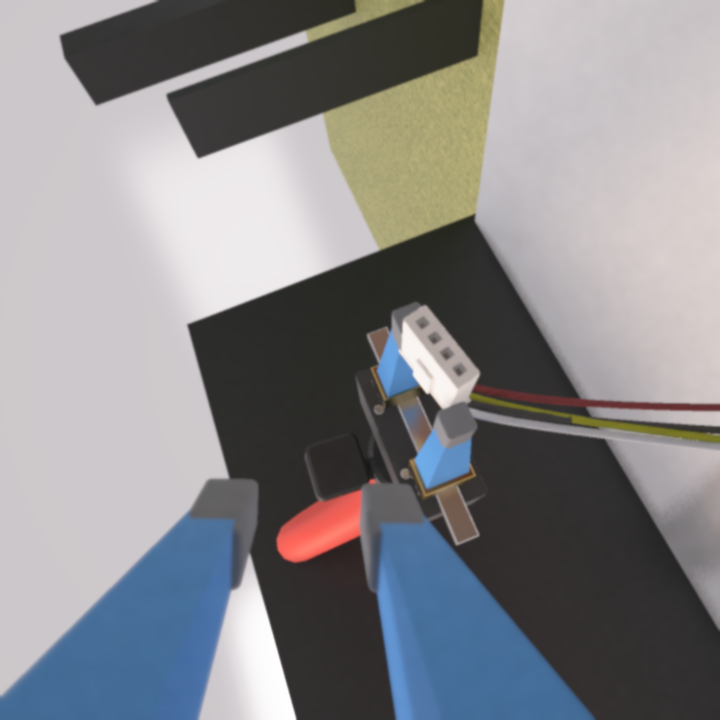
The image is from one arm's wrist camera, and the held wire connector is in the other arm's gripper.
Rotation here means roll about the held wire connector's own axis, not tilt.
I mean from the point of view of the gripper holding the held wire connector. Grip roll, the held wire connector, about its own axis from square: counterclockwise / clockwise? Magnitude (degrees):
Clockwise, 13°
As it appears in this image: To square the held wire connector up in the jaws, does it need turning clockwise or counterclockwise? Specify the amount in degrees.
Clockwise, 13°
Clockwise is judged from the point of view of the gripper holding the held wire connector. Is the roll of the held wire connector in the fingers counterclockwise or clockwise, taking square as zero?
Clockwise
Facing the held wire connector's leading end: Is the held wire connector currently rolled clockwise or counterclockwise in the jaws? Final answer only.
Counterclockwise
